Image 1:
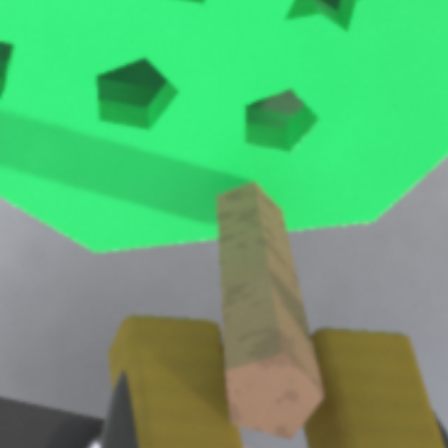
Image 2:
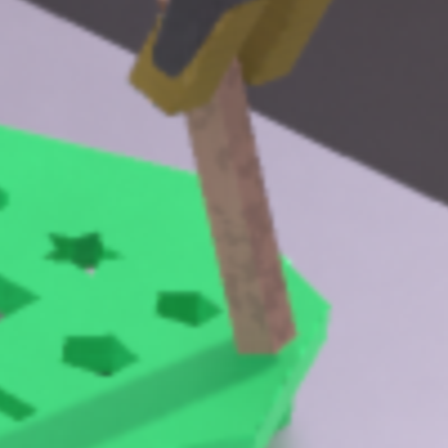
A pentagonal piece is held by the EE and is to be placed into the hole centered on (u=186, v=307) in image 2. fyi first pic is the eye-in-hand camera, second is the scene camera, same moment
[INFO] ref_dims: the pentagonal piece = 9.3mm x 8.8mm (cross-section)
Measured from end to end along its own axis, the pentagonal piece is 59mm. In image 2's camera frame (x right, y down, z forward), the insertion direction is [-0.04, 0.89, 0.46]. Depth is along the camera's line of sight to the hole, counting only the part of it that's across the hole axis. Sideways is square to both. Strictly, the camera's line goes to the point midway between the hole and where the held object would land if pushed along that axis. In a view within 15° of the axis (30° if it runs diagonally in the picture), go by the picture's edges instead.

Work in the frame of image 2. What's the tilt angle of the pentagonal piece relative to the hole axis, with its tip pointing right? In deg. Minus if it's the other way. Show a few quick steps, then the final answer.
Tip at [264, 340]
30 mm back along its center line: [225, 162]
If it were straight, that would be at [288, 163]
The difference has a component of 62.4 px left
At about 7.03 px/mm, that's 62.4 / 7.03 = 8.9 mm
Its rear end leans asin(8.9 / 30) = 17° that way, so its tip points right
So: 17
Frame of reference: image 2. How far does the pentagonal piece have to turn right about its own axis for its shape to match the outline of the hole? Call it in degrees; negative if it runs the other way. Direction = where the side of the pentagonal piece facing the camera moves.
-3
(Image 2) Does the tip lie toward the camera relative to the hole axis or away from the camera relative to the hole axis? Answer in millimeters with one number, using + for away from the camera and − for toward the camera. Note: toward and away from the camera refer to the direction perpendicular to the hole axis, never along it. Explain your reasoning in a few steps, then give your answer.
Image 2: tip at [264, 340], hole at [186, 307]
Image 1: tip at [246, 212], hole at [278, 122]
Let g be the gap along the axis, d the offset away from image 2's camera, and s the offset to the right in image 2
s ≈ 12.0 mm
In image 2 it looks -3.3 mm out along the axis: 0.85 g + 0.52 d - 0.01 s = -3.3
In image 1 it looks -7.8 mm across the axis (right is positive): 1.0 d + 0.06 s = -7.8
Solving: g = 1.5 mm, d = -8.5 mm
So: -8.5
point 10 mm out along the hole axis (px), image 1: [290, 160]
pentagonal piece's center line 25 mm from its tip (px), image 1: [254, 273]
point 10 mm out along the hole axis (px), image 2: [193, 250]
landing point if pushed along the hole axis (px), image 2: [263, 348]
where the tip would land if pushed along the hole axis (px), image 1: [245, 206]
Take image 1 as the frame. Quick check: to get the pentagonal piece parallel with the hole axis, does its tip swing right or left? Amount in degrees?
1° left
